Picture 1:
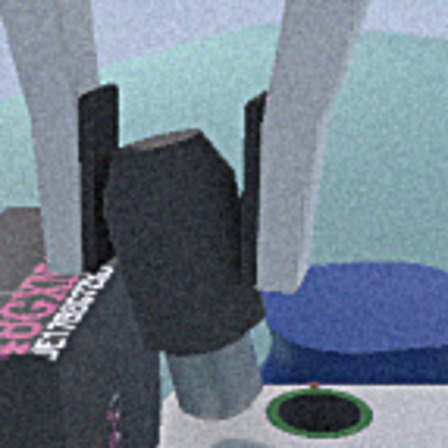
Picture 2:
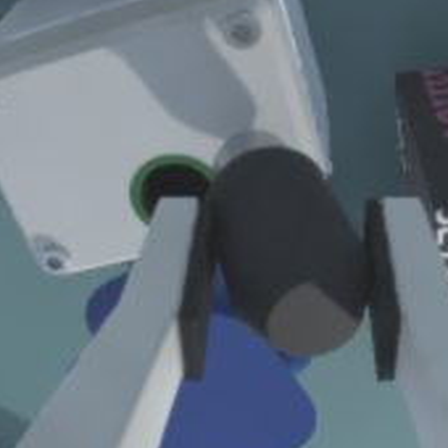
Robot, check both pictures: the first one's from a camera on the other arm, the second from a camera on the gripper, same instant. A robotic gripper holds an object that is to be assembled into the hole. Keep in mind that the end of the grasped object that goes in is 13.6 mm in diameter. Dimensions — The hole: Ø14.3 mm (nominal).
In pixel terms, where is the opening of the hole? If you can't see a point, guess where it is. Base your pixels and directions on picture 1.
(319, 412)
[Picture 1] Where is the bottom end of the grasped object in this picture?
(224, 407)
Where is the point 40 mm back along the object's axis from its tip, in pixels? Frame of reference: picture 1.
(162, 162)
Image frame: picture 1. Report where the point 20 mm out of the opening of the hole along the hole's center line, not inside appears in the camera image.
(325, 300)
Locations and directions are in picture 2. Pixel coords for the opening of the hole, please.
(177, 196)
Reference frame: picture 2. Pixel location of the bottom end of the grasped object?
(249, 159)
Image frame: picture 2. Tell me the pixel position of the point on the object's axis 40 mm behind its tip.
(310, 304)
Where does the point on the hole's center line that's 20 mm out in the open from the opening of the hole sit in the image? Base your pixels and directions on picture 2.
(163, 261)
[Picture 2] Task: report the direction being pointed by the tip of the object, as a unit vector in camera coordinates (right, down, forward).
[-0.24, -0.53, 0.82]
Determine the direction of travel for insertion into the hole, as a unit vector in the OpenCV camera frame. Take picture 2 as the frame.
[0.00, -0.54, 0.84]
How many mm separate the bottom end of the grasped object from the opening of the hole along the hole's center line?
4.5 mm
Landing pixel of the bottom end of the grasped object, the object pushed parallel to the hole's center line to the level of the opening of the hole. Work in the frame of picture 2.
(250, 147)
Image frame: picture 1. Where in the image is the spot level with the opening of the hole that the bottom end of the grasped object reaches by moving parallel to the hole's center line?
(224, 431)
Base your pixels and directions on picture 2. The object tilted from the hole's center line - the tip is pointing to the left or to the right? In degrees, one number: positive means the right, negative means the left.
-13.6
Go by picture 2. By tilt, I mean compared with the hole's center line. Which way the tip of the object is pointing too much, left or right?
It points too much to the left.
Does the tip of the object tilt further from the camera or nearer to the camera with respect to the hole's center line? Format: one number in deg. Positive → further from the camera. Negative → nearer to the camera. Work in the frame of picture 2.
2.7
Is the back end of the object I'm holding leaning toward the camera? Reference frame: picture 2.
Yes.
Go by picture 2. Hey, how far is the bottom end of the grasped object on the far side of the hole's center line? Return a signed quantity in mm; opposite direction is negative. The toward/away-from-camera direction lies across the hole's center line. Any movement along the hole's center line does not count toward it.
-12.6
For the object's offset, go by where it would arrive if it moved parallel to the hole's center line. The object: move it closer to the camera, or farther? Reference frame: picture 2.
Farther
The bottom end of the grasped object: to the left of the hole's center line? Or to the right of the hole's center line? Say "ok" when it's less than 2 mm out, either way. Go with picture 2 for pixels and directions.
Right
